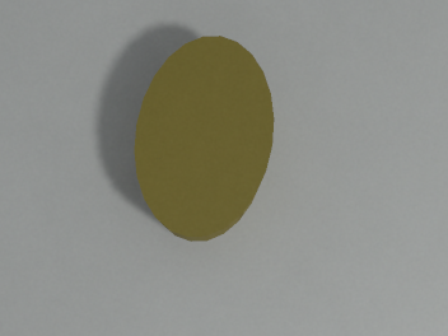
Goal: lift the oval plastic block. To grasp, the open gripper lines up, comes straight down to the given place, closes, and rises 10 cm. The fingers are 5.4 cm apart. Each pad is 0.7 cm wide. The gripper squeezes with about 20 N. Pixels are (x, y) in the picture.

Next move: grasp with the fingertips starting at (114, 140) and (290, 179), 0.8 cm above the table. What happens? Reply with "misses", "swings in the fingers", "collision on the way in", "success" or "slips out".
success
